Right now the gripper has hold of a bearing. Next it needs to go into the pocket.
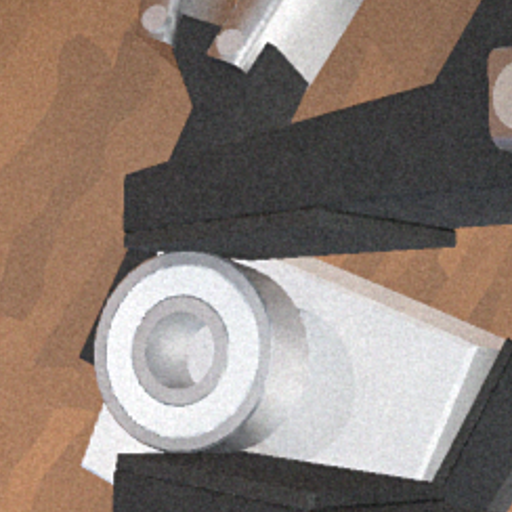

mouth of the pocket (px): (280, 385)
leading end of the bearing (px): (219, 357)
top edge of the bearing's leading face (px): (224, 263)
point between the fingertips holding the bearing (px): (185, 353)
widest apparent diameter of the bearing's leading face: 191 px
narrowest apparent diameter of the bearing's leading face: 170 px
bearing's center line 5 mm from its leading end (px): (198, 354)
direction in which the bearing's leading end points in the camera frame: [0.57, 0.04, 0.82]
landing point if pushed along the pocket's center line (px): (313, 364)
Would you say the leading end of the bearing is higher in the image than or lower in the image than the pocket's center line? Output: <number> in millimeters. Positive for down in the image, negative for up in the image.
-3.1
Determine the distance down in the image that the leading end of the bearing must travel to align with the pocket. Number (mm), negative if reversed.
3.1
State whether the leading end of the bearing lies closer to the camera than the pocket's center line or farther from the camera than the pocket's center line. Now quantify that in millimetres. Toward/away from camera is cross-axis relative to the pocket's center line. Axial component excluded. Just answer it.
closer, 4.7 mm
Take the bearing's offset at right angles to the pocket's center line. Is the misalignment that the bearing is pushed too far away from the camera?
No
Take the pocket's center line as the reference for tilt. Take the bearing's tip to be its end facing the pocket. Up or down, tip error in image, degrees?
Down 3°
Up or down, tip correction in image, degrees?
Up 3°
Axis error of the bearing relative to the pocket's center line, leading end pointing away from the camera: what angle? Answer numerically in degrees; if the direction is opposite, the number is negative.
2
